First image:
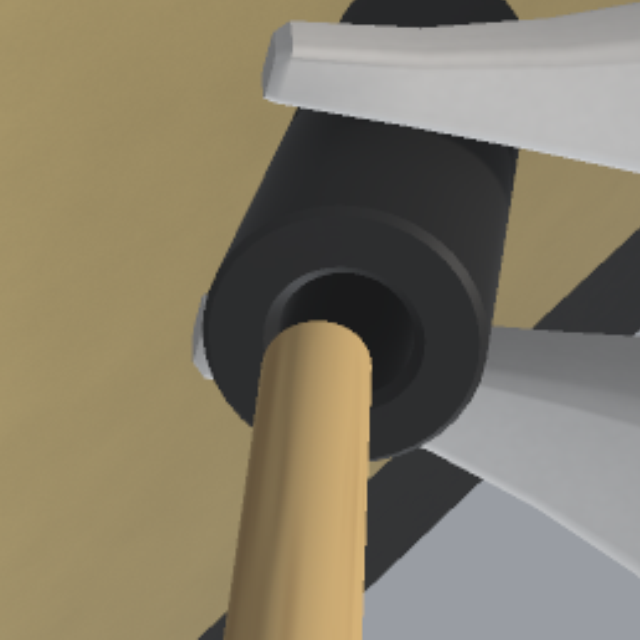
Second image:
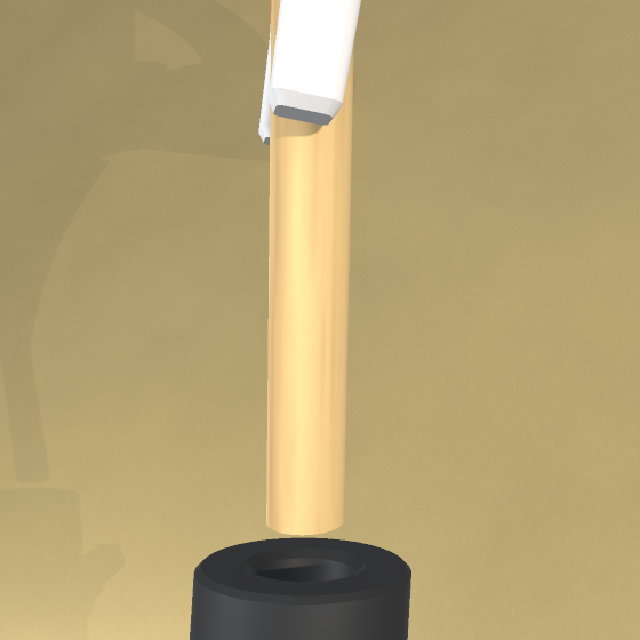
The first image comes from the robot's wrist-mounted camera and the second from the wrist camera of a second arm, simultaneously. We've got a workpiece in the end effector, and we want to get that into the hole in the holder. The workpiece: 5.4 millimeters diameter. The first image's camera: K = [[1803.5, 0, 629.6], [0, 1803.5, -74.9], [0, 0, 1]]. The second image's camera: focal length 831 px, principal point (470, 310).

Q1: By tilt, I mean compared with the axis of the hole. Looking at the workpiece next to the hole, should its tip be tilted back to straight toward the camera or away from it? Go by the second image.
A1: Its tip should be tilted back toward the camera.
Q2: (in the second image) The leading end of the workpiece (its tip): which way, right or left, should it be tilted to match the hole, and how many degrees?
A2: Left, 3°
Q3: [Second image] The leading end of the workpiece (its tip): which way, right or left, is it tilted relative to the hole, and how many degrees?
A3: Right, 3°
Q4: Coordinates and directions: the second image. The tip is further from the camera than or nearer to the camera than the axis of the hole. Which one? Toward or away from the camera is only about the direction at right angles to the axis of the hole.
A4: Further
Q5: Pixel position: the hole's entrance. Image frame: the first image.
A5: (344, 340)
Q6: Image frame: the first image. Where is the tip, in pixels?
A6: (316, 368)
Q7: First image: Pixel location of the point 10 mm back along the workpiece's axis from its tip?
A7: (306, 493)
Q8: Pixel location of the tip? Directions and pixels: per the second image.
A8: (305, 520)
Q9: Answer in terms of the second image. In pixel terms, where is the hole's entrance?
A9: (305, 563)
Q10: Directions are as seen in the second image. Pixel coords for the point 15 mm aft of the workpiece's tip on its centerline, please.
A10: (308, 308)
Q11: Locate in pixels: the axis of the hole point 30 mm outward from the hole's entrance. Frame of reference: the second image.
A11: (332, 131)
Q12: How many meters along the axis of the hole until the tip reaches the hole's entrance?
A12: 0.003 m
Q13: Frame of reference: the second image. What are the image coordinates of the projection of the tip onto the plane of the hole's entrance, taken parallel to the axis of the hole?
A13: (303, 559)
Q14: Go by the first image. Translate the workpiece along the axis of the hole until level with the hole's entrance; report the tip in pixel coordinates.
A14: (325, 341)
